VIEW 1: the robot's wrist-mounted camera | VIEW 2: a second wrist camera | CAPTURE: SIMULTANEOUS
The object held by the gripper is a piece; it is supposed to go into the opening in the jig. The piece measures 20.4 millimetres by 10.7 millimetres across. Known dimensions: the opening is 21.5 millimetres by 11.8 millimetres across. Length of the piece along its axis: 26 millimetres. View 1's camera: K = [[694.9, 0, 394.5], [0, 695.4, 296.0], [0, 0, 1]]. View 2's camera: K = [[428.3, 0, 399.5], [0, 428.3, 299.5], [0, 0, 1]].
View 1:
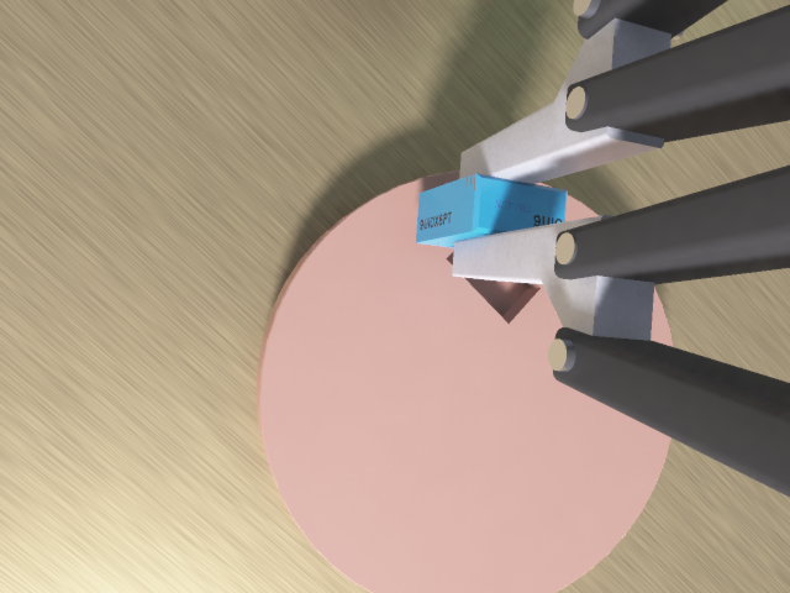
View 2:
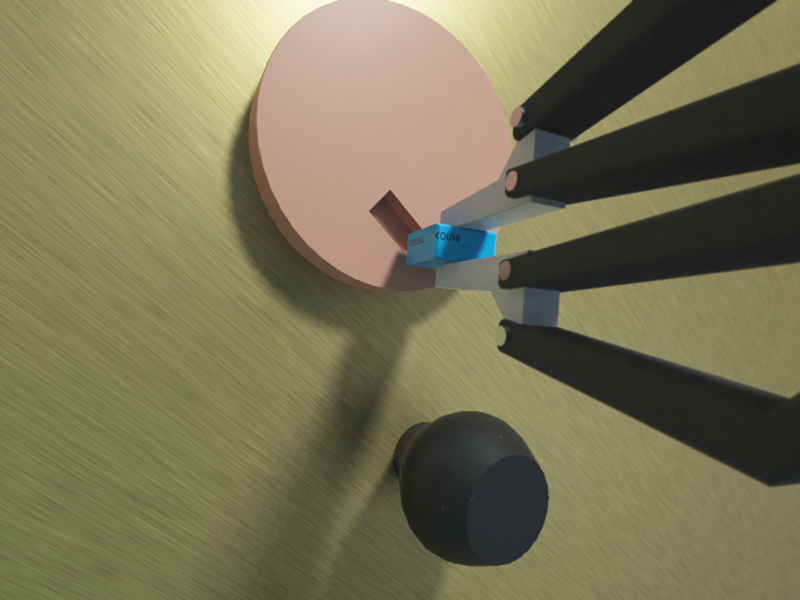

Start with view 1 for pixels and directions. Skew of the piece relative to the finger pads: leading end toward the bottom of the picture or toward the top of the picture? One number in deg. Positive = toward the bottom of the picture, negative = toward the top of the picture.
1
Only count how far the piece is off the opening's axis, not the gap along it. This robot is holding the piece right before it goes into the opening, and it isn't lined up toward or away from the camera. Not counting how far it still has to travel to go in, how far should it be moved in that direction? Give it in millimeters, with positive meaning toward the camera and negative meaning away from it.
-8.5 mm
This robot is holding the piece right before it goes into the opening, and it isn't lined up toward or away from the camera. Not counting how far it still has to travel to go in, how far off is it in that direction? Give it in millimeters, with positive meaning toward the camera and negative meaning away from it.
+8.5 mm
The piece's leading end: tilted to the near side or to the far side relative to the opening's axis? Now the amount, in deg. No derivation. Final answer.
9 deg to the near side
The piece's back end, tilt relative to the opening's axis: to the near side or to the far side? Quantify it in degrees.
9 deg to the far side
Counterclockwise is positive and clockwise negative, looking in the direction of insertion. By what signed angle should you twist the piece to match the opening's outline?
-39°
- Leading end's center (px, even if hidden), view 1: [457, 224]
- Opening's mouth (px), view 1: [494, 273]
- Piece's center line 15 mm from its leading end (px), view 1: [493, 216]
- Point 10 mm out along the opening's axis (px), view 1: [512, 271]
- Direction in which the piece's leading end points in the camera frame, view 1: [-0.40, 0.02, 0.92]
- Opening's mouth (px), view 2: [399, 223]
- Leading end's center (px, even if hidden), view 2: [433, 253]
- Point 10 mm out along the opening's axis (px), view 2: [413, 218]
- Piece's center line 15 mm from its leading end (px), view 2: [451, 249]
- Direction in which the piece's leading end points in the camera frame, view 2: [-0.33, -0.01, 0.95]
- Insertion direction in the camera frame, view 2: [-0.47, 0.00, 0.88]
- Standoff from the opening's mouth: 5.3 mm
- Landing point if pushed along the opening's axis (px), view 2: [425, 254]
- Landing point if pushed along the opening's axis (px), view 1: [449, 227]
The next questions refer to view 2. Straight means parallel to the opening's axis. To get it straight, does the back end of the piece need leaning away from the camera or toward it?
Away from the camera
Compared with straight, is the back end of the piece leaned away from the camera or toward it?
Toward the camera
